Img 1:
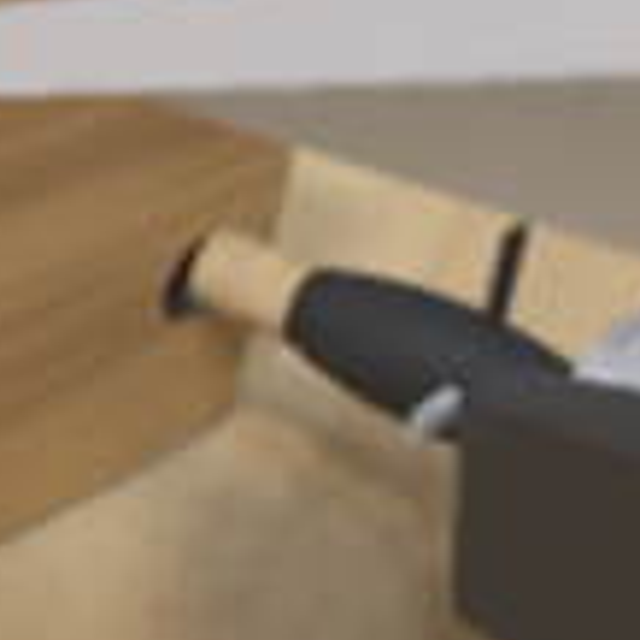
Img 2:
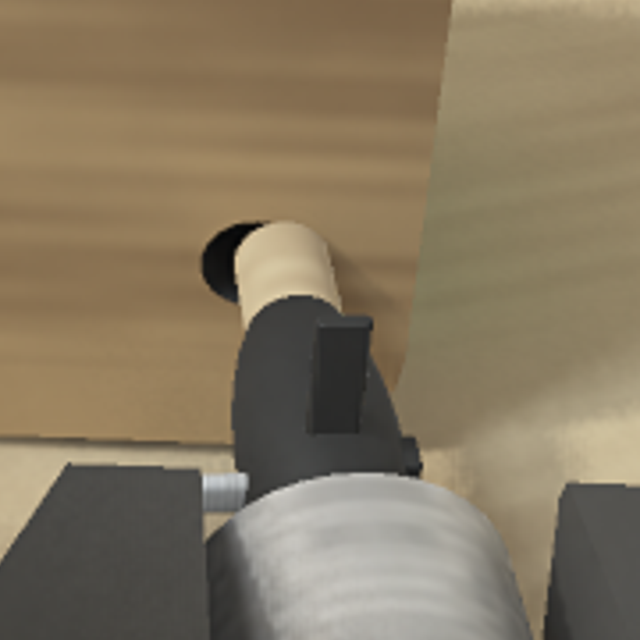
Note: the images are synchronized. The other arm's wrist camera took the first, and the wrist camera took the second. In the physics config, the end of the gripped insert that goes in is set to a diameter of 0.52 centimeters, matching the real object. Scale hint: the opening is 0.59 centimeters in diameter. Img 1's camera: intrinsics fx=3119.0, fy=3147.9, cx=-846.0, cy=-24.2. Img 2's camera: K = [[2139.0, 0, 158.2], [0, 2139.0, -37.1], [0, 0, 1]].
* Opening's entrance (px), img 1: (192, 279)
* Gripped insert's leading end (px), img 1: (212, 265)
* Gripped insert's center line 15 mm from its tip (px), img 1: (435, 363)
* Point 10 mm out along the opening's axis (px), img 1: (330, 350)
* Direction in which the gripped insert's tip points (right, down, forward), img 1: [-0.67, -0.33, 0.66]
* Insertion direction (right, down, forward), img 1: [-0.61, -0.36, 0.70]
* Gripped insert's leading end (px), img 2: (281, 258)
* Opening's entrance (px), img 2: (254, 264)
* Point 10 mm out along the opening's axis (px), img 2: (259, 388)
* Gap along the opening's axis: 0.3 mm
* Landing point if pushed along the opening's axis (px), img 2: (280, 254)
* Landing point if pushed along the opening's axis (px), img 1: (207, 262)
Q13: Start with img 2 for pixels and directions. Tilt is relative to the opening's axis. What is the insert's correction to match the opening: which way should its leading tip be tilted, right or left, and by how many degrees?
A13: Right, 5 degrees
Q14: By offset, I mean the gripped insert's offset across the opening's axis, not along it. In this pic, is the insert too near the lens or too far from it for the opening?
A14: Too near
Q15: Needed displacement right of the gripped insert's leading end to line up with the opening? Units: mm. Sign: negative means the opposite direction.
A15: -1.5
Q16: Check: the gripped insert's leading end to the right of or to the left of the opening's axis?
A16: Right
